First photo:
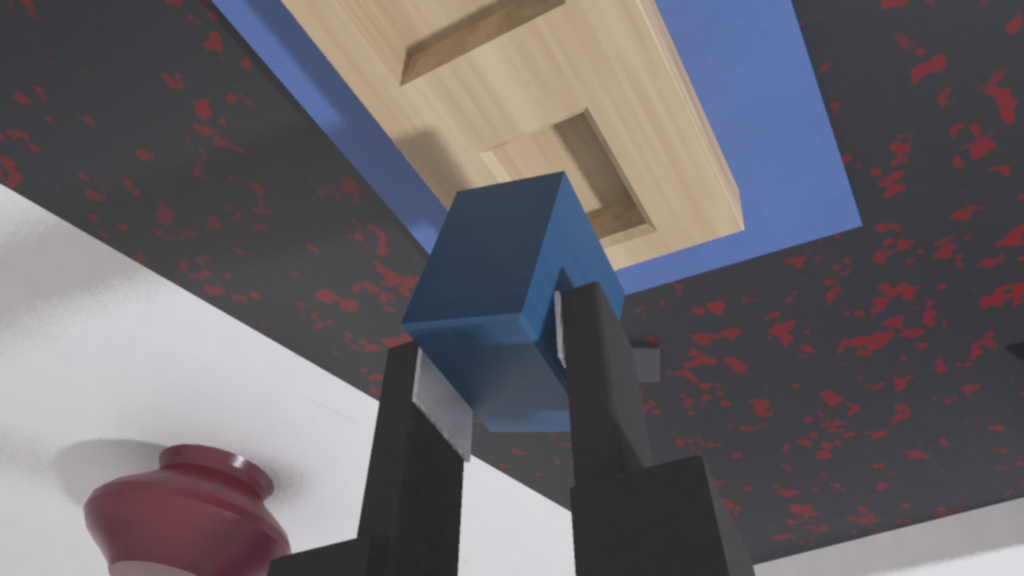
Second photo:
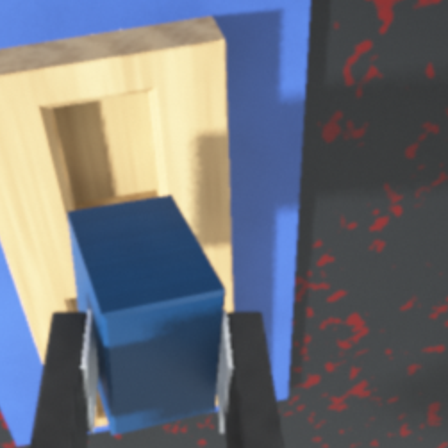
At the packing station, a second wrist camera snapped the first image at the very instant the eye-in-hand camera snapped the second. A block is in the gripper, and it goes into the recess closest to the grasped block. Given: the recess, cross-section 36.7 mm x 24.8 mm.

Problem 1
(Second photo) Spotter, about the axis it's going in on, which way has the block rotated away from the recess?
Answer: Clockwise
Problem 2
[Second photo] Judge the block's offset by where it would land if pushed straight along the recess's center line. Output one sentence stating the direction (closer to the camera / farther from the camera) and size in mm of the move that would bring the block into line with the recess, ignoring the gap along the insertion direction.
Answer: Move it 9.8 mm closer to the camera.
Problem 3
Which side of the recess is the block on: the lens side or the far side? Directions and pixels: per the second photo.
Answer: the far side
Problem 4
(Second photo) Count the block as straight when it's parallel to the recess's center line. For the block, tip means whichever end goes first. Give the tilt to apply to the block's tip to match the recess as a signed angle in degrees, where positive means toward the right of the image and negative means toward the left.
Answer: +8.7°
